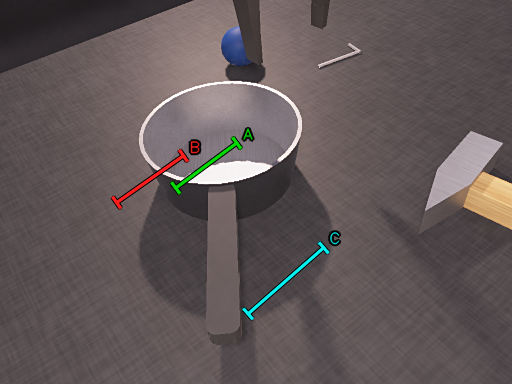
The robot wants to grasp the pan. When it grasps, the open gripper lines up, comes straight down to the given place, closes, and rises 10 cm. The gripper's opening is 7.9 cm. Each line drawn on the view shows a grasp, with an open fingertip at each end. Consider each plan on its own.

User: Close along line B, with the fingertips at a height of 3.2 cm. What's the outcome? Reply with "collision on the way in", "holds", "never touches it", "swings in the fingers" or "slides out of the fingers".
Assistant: swings in the fingers

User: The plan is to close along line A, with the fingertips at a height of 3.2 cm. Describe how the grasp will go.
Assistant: A finger hits the pan on the way in.
